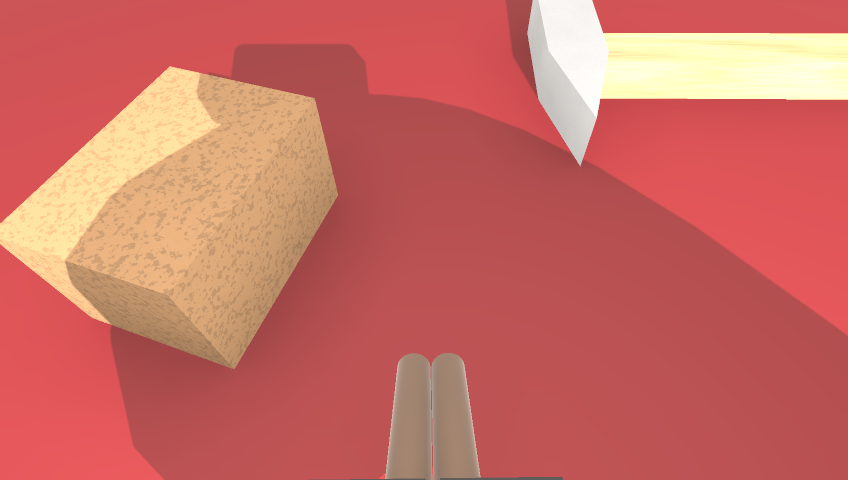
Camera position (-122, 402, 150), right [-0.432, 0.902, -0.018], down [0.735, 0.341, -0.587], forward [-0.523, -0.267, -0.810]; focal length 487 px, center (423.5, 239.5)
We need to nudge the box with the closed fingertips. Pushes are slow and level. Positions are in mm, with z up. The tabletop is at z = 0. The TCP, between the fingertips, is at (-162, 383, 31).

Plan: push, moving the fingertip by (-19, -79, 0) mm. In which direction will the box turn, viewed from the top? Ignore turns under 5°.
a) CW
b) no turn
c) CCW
b

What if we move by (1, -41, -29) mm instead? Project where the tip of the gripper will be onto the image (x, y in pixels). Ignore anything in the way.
(313, 358)

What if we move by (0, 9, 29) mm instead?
(472, 344)

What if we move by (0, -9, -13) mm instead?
(400, 378)

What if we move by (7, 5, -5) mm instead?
(436, 417)
